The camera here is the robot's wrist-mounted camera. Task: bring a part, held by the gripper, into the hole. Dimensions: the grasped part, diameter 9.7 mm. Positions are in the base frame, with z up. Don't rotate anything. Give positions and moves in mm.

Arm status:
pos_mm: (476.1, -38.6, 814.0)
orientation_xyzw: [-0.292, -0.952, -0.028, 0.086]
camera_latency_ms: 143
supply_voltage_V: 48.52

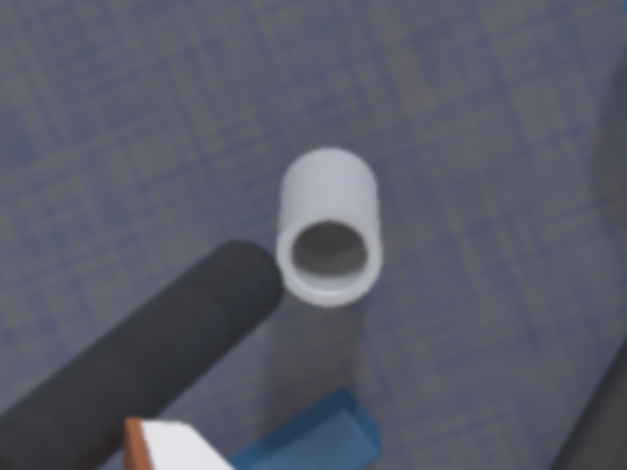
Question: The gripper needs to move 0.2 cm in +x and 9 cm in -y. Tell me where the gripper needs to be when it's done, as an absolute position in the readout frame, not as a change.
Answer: (478.1, -128.6, 814.0)
